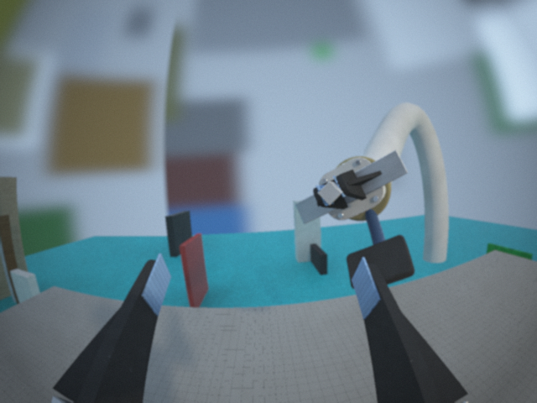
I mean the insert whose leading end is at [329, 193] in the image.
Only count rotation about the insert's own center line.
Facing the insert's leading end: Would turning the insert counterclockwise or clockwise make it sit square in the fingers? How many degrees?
clockwise, 18 degrees
